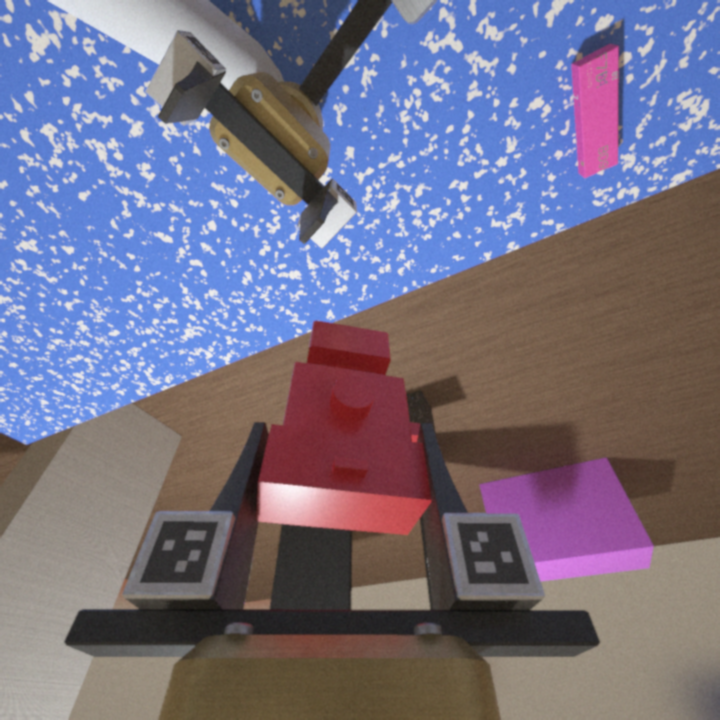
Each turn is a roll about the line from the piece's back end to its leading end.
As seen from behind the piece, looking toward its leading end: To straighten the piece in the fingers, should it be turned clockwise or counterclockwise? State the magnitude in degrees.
counterclockwise, 11°

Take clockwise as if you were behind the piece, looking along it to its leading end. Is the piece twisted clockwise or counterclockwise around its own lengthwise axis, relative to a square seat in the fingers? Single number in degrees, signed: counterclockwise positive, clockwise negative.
-11

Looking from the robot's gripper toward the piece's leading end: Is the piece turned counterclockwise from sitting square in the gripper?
no

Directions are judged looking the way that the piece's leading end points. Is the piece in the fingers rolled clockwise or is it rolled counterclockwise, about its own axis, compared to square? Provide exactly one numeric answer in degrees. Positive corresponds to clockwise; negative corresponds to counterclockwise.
11
